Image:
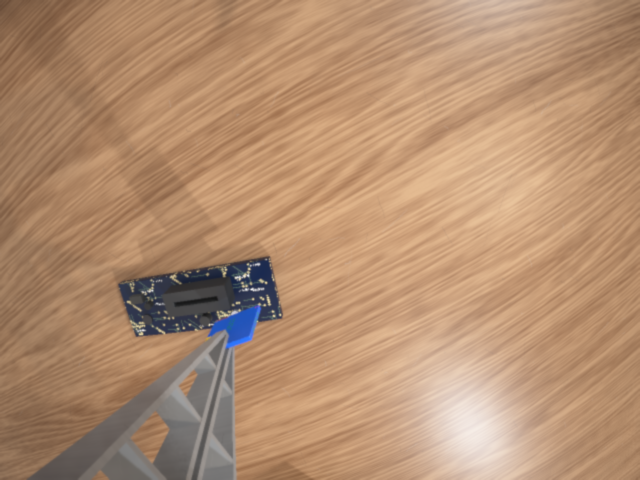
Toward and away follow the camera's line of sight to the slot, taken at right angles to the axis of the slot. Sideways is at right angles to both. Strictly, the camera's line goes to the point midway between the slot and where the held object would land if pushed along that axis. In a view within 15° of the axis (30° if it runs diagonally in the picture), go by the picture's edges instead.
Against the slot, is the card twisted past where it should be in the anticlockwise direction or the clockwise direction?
anticlockwise
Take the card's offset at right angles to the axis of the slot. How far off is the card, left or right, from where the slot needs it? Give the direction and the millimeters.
21.7 mm right
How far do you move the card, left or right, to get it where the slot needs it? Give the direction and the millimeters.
21.7 mm left
